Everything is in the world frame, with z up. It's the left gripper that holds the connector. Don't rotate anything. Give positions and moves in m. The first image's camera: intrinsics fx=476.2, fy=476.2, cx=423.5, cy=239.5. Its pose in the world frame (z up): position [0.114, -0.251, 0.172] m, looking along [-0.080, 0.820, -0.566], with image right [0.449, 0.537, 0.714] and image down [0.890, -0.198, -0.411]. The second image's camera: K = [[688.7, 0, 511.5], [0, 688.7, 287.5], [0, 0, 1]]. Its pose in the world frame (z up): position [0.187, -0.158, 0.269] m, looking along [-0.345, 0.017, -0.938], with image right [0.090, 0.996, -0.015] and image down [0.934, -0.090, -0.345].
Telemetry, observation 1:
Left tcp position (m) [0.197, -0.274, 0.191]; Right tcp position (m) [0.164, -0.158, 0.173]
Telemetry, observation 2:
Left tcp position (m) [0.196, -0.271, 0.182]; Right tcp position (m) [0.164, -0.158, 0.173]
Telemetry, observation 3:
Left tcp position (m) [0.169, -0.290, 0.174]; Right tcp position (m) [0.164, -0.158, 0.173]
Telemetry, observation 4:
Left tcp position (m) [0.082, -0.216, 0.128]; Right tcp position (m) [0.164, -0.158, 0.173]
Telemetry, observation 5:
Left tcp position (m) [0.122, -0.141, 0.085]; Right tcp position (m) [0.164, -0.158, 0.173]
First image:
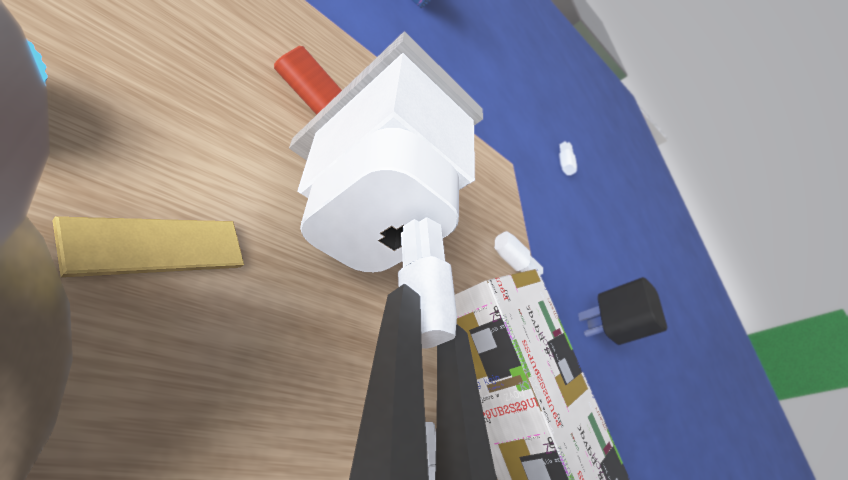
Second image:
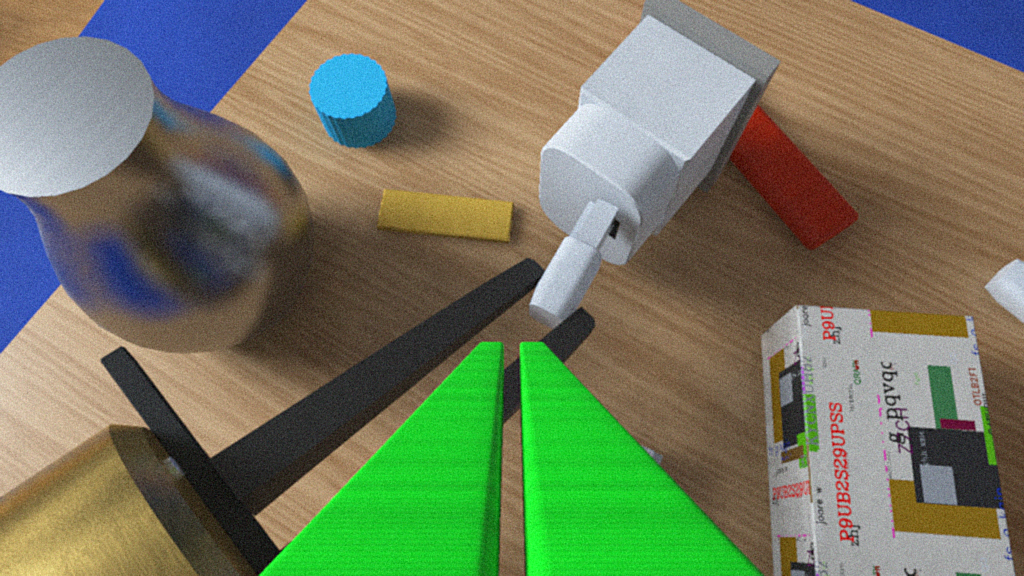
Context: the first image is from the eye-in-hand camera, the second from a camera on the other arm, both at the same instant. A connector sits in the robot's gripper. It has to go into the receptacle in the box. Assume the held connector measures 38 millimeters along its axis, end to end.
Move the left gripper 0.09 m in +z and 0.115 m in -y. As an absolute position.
[0.122, -0.256, 0.175]
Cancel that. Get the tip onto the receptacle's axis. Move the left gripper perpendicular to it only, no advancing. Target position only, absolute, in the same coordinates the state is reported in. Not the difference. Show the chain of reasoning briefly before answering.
Now at [0.122, -0.141, 0.085]
Move by [0.000, 0.000, -0.011]
x: 0.122 + 0.000 = 0.122
y: -0.141 + 0.000 = -0.141
z: 0.085 - 0.011 = 0.074
=> [0.122, -0.141, 0.074]
